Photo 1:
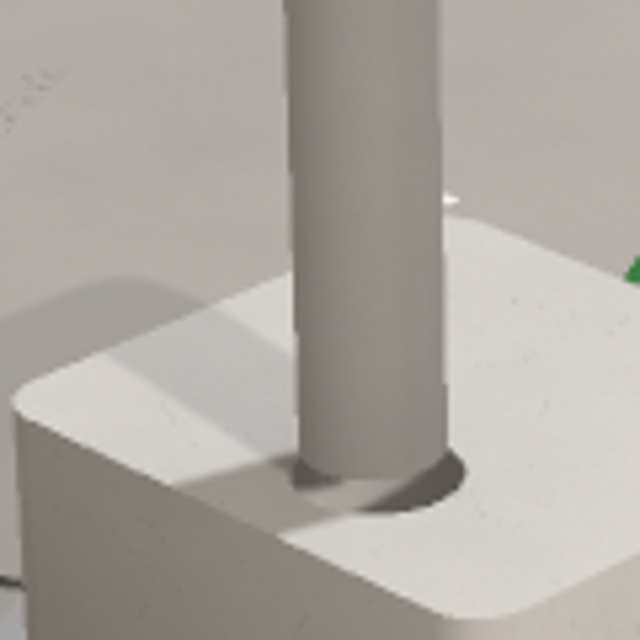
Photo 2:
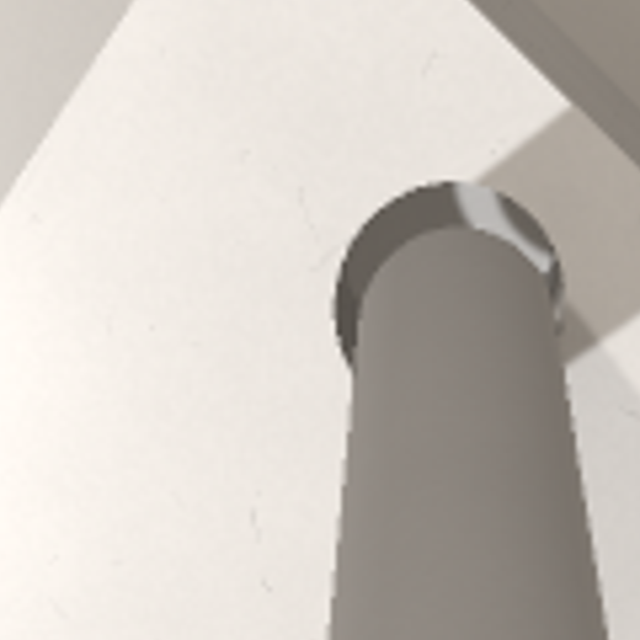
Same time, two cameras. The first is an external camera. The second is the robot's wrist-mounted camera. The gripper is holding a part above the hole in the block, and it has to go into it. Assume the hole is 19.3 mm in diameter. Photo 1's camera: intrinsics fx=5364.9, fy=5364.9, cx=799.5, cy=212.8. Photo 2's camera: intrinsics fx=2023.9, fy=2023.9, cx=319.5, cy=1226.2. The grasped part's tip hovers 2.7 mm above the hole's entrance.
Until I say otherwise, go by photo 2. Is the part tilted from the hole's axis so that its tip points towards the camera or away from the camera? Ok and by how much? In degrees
0°
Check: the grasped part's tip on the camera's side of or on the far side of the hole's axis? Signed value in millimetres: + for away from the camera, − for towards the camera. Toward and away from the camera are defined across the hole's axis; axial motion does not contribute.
+1.3
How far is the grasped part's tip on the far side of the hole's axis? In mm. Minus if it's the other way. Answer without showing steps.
+1.3
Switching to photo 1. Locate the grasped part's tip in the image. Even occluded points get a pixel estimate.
[373, 446]
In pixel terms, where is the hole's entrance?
[378, 473]
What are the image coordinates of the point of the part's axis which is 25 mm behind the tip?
[367, 240]
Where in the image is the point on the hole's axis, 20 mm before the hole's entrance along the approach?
[373, 309]
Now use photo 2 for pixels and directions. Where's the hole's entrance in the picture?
[449, 308]
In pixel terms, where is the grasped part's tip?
[456, 334]
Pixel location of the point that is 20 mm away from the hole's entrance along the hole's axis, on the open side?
[451, 383]
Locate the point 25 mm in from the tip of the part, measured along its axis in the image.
[459, 433]
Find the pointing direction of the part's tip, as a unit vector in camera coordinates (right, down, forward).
[0.04, -0.63, 0.77]
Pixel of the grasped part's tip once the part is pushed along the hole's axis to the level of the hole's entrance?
[456, 324]
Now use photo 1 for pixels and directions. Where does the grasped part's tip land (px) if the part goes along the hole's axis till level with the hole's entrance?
[373, 468]
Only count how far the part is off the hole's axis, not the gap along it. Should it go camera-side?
Yes.
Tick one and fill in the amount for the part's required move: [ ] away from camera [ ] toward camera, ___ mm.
Toward camera, 1.3 mm
